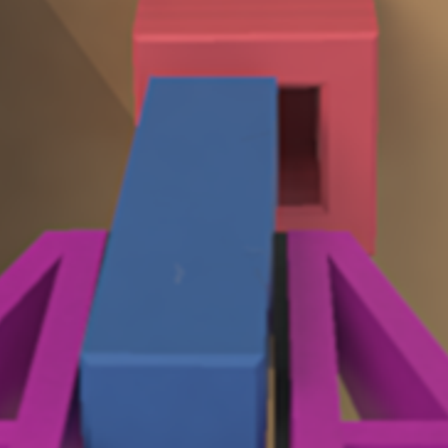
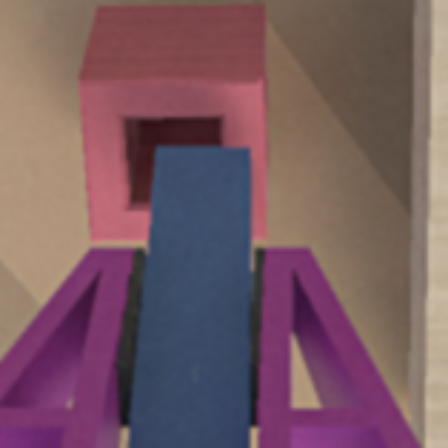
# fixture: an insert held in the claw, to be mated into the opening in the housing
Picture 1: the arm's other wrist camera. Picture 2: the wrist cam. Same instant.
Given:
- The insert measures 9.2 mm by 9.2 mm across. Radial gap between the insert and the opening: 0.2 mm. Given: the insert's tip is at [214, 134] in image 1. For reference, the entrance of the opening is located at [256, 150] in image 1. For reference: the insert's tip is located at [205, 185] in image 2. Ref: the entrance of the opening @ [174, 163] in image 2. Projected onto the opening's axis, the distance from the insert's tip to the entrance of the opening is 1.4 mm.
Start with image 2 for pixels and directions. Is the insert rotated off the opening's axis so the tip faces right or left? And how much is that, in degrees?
1° left
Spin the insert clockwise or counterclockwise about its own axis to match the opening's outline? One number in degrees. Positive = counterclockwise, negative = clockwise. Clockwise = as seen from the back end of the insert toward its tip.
1
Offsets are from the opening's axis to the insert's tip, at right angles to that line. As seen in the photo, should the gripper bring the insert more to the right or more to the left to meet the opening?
It should bring it more to the left.
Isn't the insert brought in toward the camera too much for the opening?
No
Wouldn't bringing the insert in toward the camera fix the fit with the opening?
Yes
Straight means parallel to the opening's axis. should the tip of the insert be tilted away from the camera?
yes
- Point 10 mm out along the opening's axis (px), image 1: [256, 203]
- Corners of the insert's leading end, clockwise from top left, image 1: [156, 79], [271, 80], [270, 188], [158, 187]
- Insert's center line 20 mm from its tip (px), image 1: [200, 233]
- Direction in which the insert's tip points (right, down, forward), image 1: [0.02, -0.37, 0.93]
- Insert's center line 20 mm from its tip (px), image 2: [199, 297]
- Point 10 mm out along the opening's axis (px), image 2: [167, 210]
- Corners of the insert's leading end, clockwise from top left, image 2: [161, 149], [247, 148], [248, 221], [164, 222]
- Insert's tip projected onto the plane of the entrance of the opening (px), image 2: [206, 179]
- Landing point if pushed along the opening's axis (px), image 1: [214, 128]
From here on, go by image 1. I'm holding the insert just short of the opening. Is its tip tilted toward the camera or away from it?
Away from the camera.
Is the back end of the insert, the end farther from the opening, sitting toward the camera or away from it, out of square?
Toward the camera
